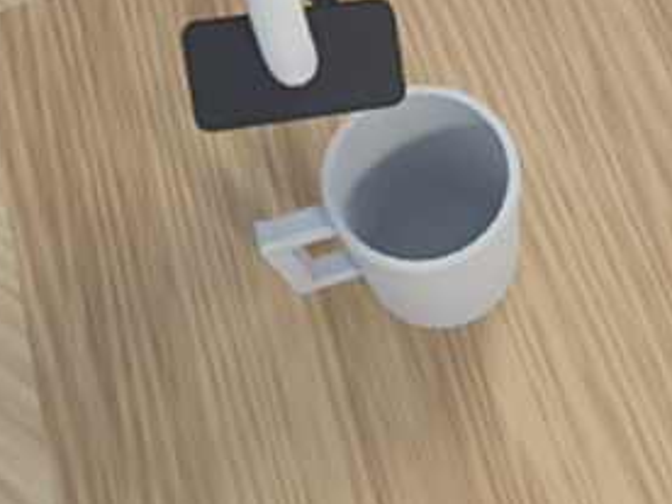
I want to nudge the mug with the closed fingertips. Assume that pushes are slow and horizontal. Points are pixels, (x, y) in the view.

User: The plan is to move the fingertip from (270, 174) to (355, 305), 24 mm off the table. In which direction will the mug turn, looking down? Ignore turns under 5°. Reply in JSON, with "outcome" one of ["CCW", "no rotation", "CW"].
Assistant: {"outcome": "CCW"}
